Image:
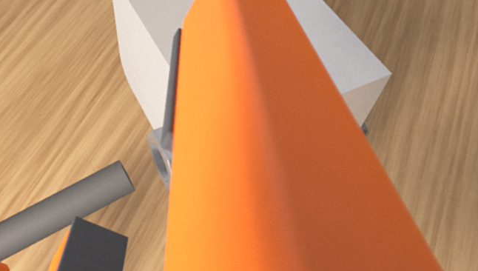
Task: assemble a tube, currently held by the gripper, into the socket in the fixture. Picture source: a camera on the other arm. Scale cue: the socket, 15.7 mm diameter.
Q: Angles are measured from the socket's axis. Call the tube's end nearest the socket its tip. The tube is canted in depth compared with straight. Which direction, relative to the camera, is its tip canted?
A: Toward the camera

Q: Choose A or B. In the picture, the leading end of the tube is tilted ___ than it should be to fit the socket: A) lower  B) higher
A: B

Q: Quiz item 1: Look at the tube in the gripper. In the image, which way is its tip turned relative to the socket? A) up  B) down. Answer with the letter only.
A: A

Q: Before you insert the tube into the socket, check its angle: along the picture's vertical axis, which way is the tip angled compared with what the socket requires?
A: Up
